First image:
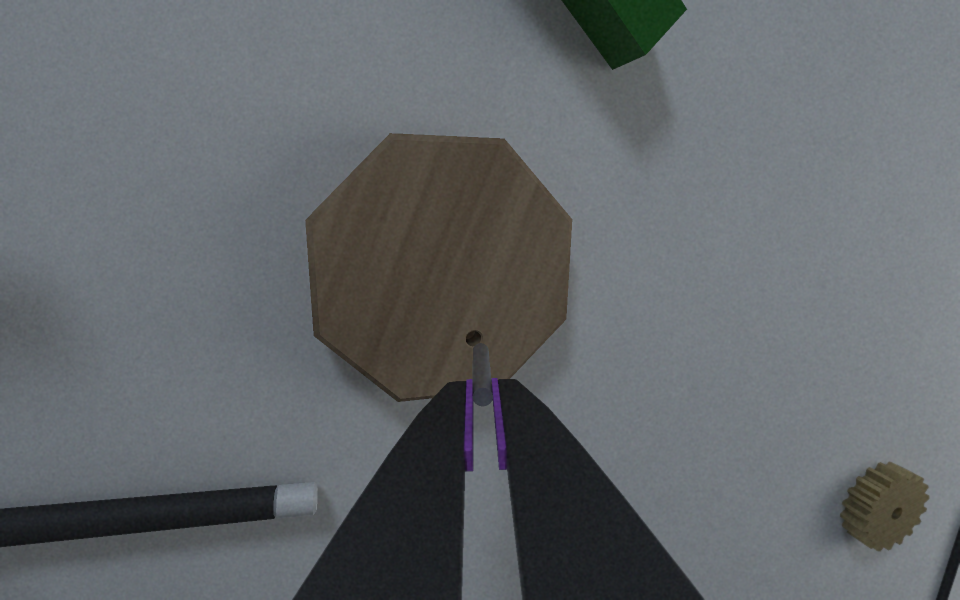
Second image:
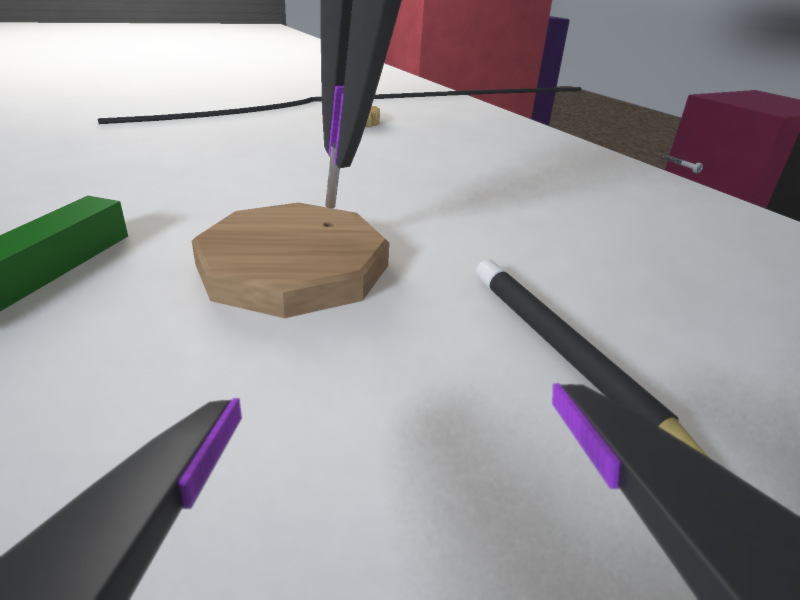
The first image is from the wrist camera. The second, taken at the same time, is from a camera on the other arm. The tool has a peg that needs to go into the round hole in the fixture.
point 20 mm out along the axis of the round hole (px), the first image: [491, 360]
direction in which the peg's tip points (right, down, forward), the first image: [-0.01, -0.24, 0.97]
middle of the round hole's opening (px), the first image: [473, 339]
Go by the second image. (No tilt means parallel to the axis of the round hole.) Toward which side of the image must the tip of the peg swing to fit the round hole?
Right
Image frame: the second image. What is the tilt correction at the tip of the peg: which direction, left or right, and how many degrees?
Right, 6°
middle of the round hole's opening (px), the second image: [329, 224]
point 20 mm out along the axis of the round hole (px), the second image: [328, 185]
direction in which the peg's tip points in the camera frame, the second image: [-0.17, 0.70, 0.69]
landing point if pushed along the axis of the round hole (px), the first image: [472, 340]
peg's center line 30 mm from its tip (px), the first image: [482, 393]
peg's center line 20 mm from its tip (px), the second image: [334, 169]
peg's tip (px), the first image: [480, 350]
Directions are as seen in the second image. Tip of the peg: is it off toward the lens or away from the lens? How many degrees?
Away from the lens, 14°
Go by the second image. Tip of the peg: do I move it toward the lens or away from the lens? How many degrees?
Toward the lens, 14°
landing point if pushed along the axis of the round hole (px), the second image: [330, 224]
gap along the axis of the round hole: 10 mm
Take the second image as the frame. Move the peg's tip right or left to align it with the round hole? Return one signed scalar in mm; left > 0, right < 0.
1
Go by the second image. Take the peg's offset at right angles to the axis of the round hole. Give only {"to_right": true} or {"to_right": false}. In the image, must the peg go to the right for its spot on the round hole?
{"to_right": false}
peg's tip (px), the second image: [330, 205]
